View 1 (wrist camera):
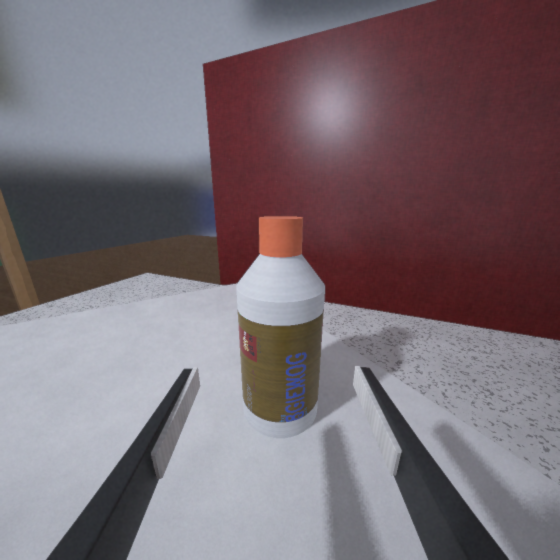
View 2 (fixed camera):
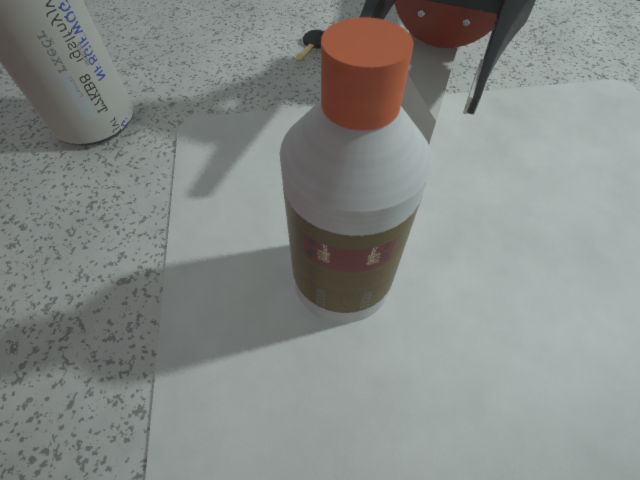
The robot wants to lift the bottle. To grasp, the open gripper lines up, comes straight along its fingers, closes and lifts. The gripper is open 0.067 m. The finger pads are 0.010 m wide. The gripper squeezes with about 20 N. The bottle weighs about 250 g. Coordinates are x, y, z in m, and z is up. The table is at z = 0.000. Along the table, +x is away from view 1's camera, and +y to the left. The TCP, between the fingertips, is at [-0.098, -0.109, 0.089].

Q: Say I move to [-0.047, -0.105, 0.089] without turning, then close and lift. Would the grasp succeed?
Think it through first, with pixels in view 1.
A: Open fingertips: [217, 321] and [323, 320]
Their height above the table: 0.089 m
Way in: clear.
The fingers overlap it by 0.010 m from their tips.
They meet a corner or a slope.
That's too steep for friction to hold.
Answer: No.
